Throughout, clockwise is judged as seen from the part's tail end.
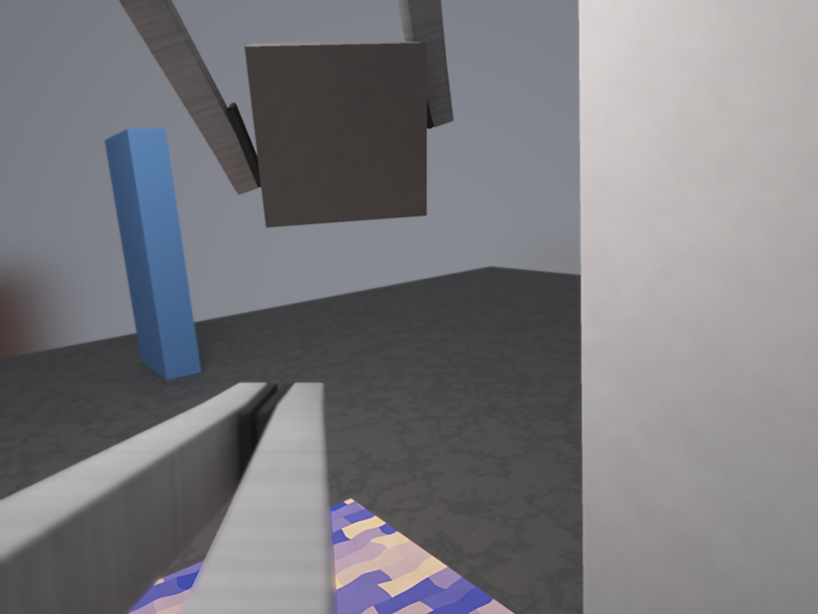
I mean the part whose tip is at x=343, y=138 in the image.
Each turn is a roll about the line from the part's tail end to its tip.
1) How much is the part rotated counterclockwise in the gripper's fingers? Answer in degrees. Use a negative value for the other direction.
16
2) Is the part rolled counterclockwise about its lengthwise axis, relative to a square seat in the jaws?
Yes
